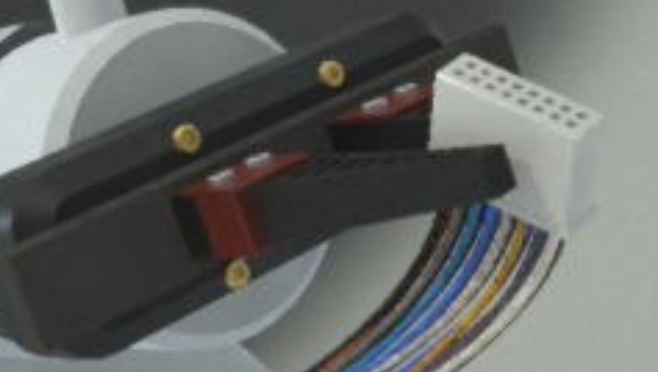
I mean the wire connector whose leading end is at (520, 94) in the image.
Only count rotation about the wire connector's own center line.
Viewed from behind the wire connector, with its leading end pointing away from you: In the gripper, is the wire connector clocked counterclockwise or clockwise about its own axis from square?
clockwise
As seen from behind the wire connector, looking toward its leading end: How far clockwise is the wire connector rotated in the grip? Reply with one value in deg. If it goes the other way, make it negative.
8.9
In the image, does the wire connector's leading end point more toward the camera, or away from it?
toward
